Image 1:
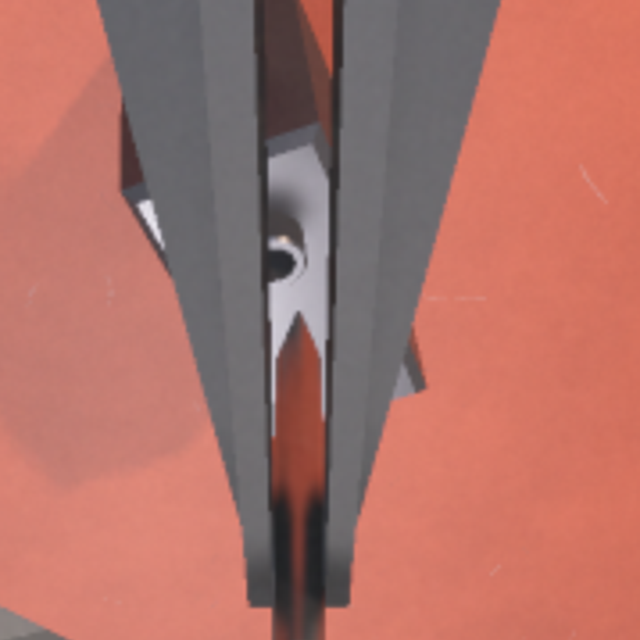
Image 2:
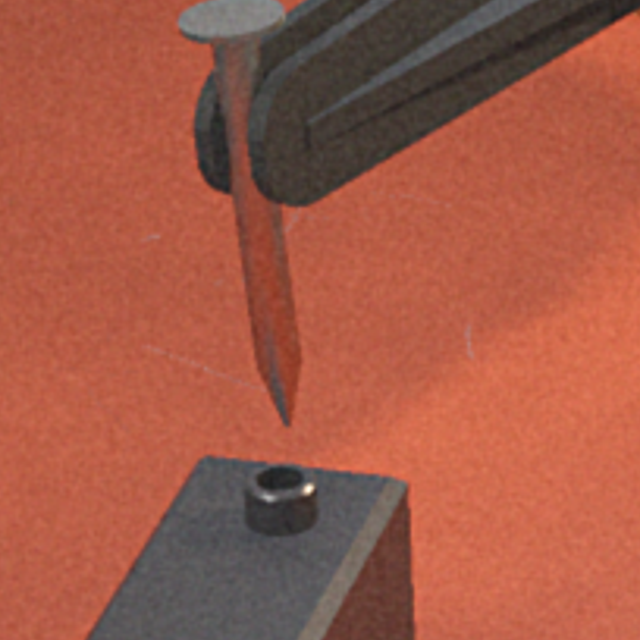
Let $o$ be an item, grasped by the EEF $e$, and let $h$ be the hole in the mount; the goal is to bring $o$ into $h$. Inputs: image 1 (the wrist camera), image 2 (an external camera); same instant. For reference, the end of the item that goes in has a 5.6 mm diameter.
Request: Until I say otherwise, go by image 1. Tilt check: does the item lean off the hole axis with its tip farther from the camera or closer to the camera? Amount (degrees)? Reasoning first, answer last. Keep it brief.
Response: If it were straight, the item would be seen about 44° from end-on
It's seen about 43° from end-on
Its back end leans 44 - 43 = 1° closer to the camera, so its tip points farther from the camera
Final answer: farther, 1°
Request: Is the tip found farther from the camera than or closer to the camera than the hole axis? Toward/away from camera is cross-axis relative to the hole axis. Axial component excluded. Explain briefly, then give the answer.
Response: Image 1: tip at (298, 313), hole at (273, 264)
Image 2: tip at (287, 426), hole at (279, 478)
Let g be the gap along the axis, d the offset away from image 1's camera, and s the offset to the right in image 1
s ≈ 2.4 mm
In image 1 it looks 6.5 mm out along the axis: 0.66 g + 0.75 d - 0.01 s = 6.5
In image 2 it looks 6.2 mm out along the axis: 0.87 g - 0.42 d - 0.27 s = 6.2
Solving: g = 8.5 mm, d = 1.2 mm
Final answer: farther
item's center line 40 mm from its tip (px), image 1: (298, 576)
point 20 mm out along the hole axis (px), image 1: (287, 374)
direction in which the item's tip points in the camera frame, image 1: [0.00, -0.83, 0.55]
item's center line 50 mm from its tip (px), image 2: (234, 39)
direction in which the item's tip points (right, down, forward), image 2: [0.10, 0.89, 0.45]
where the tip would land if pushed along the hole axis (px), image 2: (291, 487)
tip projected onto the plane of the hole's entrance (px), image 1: (292, 269)
